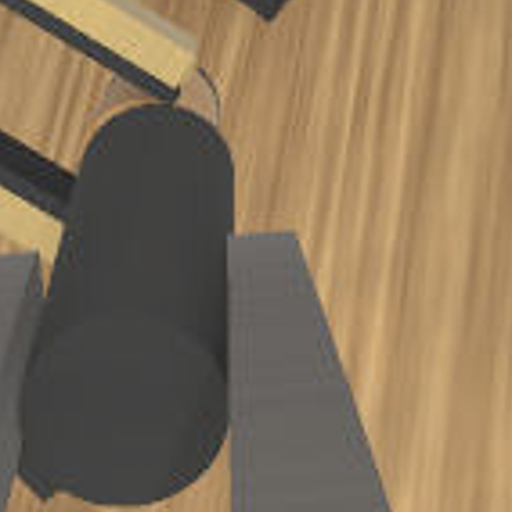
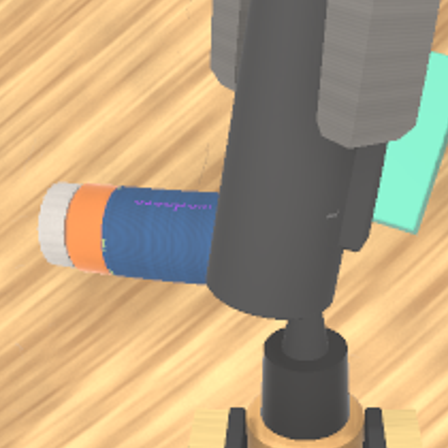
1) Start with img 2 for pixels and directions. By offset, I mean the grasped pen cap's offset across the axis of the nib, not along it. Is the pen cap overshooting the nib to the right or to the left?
left
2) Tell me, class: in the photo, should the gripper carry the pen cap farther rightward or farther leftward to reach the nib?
It should carry it farther rightward.
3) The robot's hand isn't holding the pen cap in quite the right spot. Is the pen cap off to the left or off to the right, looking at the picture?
It's off to the left.
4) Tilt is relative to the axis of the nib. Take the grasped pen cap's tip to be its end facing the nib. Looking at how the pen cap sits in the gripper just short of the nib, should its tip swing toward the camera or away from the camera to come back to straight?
Its tip should swing 5° away from the camera.
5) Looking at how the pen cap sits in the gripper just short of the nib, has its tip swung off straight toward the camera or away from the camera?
Its tip has swung 5° toward the camera.
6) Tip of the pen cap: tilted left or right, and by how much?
Left by 9°
